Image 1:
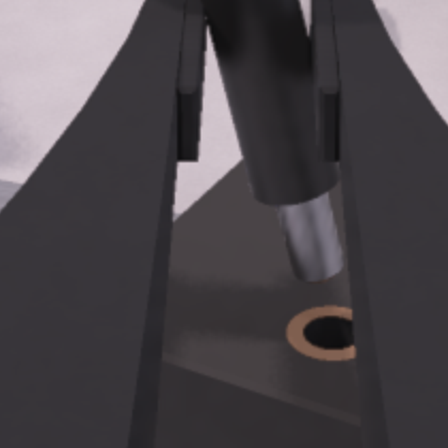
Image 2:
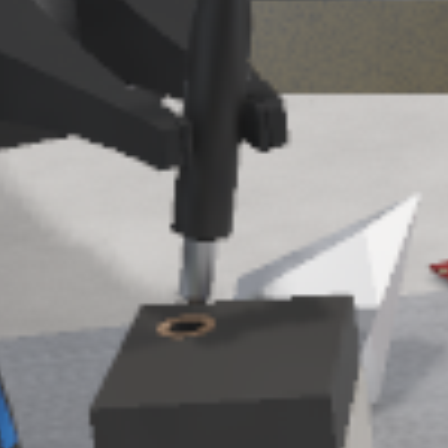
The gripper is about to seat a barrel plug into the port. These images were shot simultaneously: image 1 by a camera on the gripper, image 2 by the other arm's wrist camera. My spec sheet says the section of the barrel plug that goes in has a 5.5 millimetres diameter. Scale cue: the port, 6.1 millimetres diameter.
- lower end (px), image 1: (320, 272)
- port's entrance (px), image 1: (332, 333)
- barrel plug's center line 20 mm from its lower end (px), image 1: (276, 102)
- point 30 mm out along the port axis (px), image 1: (335, 65)
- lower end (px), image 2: (194, 299)
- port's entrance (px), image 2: (186, 326)
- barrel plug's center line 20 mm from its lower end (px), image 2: (206, 176)
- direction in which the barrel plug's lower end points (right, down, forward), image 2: [-0.14, 0.95, 0.28]
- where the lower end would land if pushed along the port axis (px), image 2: (198, 329)
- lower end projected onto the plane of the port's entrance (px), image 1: (319, 317)

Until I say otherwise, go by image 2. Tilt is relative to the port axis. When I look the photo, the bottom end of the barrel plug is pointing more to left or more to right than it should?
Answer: left

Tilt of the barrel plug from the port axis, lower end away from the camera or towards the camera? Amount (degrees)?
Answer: towards, 4°

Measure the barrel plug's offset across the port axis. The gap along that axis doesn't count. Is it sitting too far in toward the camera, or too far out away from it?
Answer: Too far in toward the camera
